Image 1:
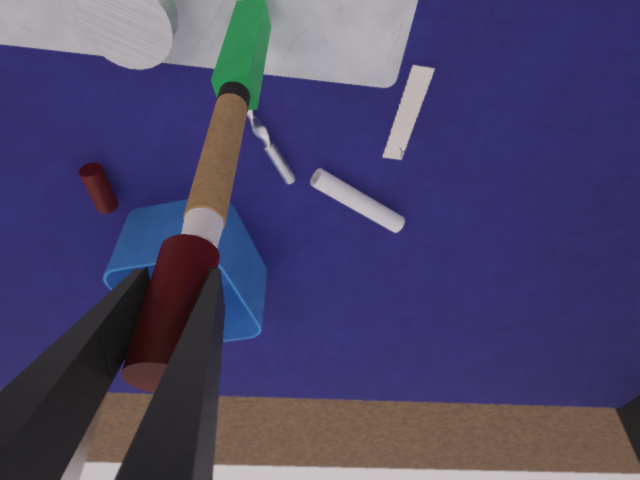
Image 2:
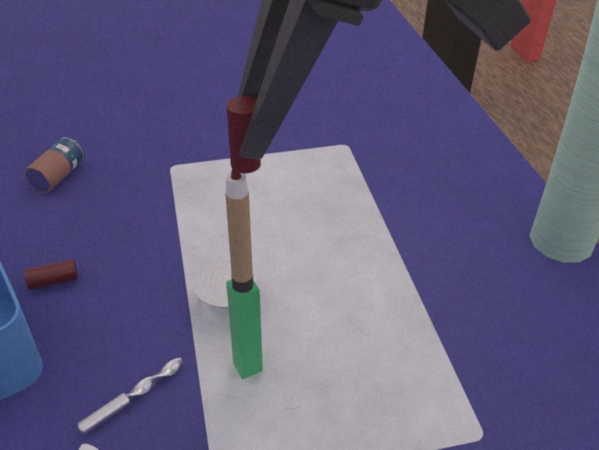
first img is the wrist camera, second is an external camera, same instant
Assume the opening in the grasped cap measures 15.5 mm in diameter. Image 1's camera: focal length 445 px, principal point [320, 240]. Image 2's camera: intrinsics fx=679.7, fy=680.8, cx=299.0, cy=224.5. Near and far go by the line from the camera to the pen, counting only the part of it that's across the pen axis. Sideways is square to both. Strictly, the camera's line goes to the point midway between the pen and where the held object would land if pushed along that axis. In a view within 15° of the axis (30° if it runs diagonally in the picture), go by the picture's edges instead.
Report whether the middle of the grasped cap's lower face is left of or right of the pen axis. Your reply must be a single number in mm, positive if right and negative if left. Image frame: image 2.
7
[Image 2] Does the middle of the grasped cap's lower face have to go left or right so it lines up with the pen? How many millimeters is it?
left, 7 mm
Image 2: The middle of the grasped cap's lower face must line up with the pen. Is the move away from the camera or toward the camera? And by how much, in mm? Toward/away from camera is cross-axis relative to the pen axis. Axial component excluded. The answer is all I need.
toward, 1 mm
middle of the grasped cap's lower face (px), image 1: [190, 253]
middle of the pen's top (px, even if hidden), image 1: [193, 265]
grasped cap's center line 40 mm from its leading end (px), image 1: [162, 366]
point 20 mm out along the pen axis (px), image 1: [181, 315]
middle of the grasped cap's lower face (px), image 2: [245, 164]
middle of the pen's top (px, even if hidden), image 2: [235, 166]
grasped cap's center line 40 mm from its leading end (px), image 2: [243, 110]
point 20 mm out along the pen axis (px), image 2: [233, 140]
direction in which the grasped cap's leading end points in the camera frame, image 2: [-0.01, 0.74, 0.67]
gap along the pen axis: 0 mm
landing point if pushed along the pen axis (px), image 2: [245, 164]
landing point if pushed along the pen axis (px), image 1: [190, 252]
